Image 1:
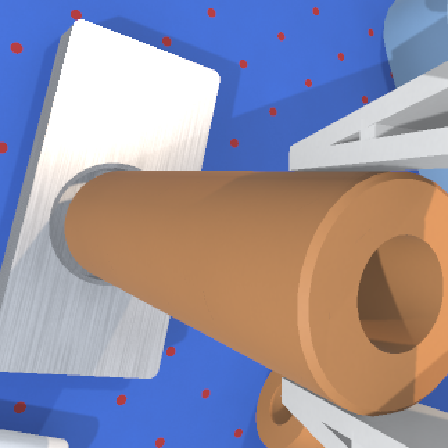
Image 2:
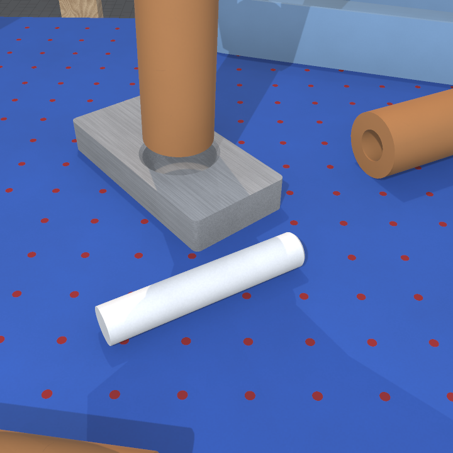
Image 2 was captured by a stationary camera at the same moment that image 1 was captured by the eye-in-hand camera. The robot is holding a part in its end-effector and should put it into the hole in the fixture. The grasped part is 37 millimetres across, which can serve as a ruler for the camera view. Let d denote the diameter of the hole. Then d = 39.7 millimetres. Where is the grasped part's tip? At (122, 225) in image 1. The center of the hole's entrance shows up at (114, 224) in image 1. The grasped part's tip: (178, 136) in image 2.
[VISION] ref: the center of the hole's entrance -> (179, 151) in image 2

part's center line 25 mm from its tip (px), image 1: (148, 231)
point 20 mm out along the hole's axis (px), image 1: (133, 226)
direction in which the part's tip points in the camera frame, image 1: [-0.58, -0.02, 0.82]
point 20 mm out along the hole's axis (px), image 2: (178, 118)
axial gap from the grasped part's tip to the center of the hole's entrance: 9.5 mm
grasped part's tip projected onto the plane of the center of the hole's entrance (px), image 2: (179, 152)
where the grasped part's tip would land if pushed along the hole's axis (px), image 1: (113, 224)
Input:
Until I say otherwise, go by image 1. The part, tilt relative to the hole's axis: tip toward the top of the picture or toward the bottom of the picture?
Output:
up
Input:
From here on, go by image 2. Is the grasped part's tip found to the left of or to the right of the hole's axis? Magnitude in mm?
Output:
0.2 mm left
